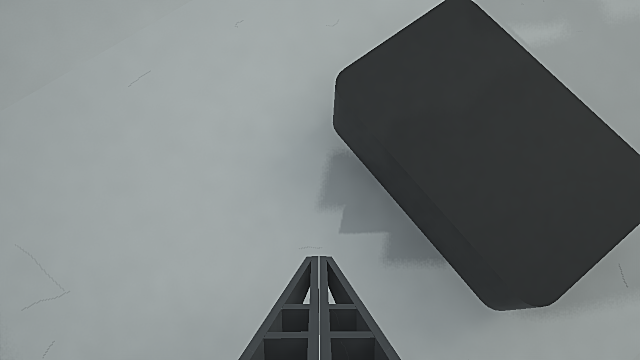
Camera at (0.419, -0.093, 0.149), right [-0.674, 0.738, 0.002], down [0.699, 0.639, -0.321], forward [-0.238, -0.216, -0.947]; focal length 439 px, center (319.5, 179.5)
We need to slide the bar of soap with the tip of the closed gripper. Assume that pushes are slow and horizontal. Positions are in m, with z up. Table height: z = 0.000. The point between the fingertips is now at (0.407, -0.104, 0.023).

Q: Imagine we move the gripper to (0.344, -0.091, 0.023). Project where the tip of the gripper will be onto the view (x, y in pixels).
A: (485, 145)

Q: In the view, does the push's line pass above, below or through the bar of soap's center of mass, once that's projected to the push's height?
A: Through it

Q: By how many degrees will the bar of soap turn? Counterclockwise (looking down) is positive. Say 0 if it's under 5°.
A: 0

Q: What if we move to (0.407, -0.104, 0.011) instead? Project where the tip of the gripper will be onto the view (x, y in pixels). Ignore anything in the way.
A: (319, 272)

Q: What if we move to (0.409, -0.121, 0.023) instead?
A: (272, 234)

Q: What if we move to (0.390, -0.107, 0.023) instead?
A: (351, 217)

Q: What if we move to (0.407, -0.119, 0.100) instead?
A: (233, 105)

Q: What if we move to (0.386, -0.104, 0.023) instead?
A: (367, 213)

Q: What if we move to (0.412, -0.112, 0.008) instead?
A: (290, 267)
